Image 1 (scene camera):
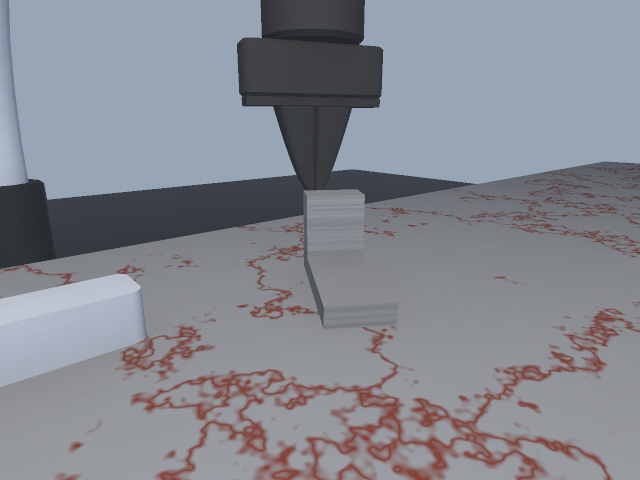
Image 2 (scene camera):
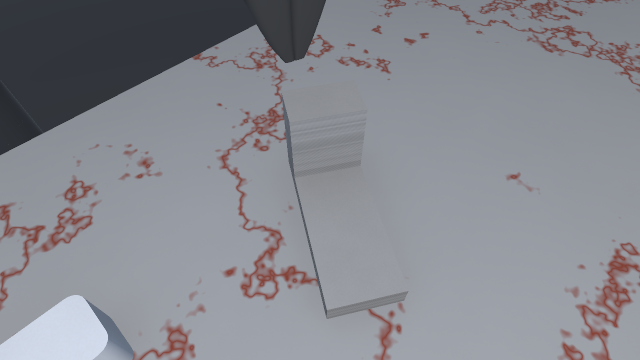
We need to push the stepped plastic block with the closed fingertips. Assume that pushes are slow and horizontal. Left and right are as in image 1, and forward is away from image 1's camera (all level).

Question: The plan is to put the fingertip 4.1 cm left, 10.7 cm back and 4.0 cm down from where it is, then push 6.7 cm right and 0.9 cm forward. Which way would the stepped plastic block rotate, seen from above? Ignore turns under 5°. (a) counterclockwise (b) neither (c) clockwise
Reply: a
